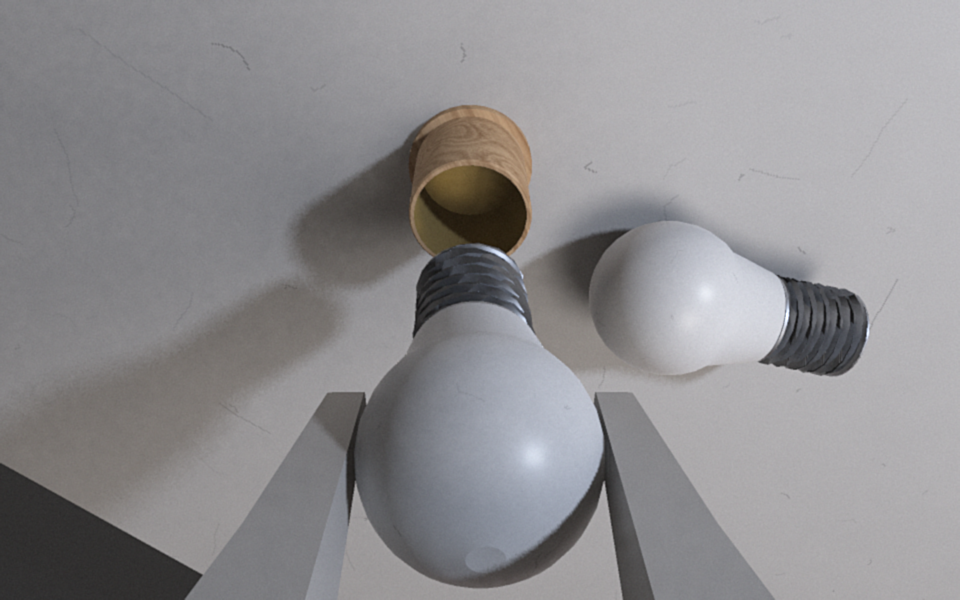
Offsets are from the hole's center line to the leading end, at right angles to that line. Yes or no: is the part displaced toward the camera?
No
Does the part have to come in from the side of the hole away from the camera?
Yes
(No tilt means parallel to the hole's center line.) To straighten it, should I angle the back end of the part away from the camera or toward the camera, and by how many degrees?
Away from the camera, 3 degrees
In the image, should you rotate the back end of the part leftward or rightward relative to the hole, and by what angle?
Leftward, 2°
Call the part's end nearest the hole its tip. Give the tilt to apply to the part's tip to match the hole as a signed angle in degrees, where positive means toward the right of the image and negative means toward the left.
+2°
